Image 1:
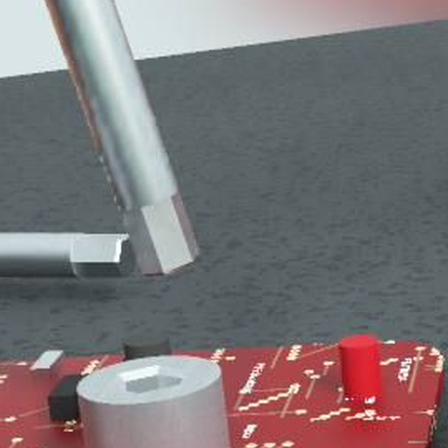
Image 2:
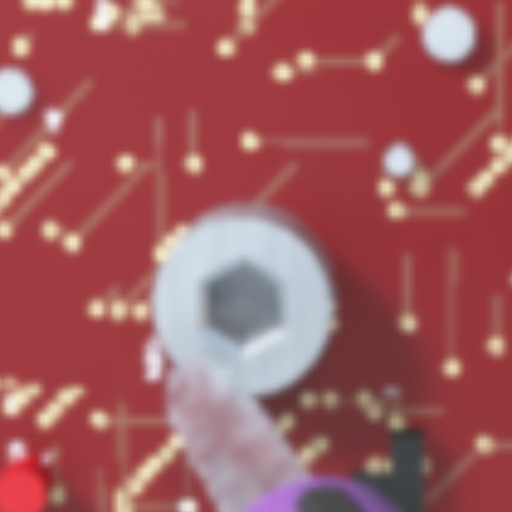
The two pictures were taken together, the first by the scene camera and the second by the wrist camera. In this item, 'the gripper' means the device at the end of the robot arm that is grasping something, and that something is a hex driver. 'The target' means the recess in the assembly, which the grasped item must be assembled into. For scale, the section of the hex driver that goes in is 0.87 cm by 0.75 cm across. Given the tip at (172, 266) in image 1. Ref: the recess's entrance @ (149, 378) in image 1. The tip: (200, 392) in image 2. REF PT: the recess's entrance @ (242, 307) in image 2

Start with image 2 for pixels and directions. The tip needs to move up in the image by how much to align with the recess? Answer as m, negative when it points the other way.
+0.007

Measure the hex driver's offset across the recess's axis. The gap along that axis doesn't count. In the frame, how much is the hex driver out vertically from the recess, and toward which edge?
7 mm, toward the bottom edge

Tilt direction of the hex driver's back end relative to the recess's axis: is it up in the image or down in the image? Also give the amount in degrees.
up, 2°

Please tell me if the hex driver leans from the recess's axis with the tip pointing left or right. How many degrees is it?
left, 12°

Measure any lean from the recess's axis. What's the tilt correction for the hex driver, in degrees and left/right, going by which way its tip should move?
12° right

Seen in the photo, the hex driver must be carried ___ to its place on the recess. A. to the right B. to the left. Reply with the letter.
A
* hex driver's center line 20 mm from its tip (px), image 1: (124, 129)
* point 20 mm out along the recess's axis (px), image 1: (130, 238)
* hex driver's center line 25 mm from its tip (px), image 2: (227, 435)
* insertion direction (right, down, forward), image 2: [0.00, -0.28, 0.96]
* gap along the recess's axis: 0.014 m
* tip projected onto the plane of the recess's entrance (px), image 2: (211, 366)
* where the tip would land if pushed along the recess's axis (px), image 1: (184, 361)
